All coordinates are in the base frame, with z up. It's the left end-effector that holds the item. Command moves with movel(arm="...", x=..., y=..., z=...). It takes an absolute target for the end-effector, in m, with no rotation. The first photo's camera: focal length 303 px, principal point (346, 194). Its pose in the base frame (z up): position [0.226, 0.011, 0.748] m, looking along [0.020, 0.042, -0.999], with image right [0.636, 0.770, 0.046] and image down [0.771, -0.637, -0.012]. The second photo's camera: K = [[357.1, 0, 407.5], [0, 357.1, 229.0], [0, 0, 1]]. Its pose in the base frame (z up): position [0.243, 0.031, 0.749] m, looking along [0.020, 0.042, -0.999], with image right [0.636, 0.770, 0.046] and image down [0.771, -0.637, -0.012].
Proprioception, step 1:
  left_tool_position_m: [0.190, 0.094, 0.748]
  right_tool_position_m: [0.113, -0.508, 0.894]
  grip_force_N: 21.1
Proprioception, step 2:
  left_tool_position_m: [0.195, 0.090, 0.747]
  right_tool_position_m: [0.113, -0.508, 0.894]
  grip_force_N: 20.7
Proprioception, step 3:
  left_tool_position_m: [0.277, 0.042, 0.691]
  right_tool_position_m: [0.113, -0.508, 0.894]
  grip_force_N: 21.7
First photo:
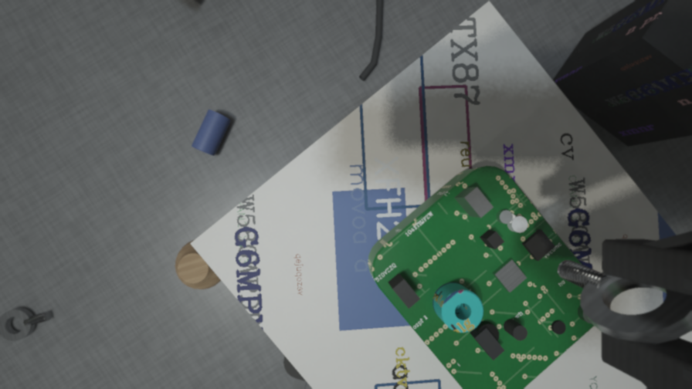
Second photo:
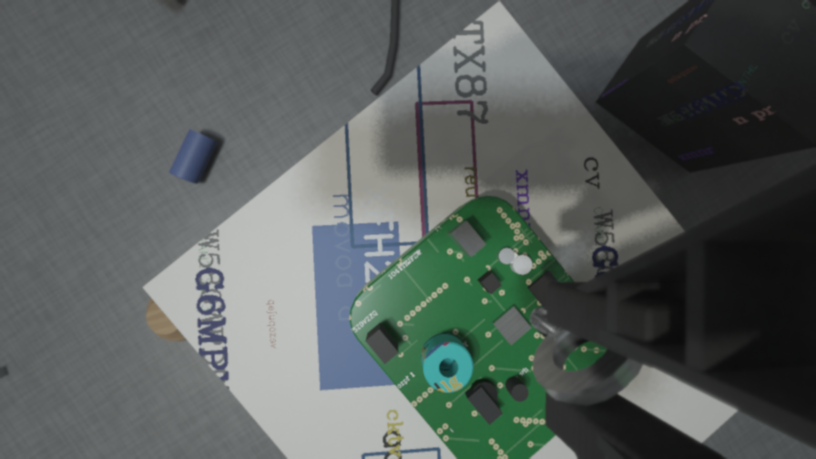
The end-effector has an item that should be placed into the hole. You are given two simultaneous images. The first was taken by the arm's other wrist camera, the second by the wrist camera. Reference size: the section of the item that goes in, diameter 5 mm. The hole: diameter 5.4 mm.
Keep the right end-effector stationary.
movel(arm="right", x=0.113, y=-0.508, z=0.894)
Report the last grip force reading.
21.7 N
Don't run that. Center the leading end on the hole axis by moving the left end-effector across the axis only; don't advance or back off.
movel(arm="left", x=0.282, y=0.018, z=0.691)
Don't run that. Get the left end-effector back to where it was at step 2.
movel(arm="left", x=0.195, y=0.090, z=0.747)
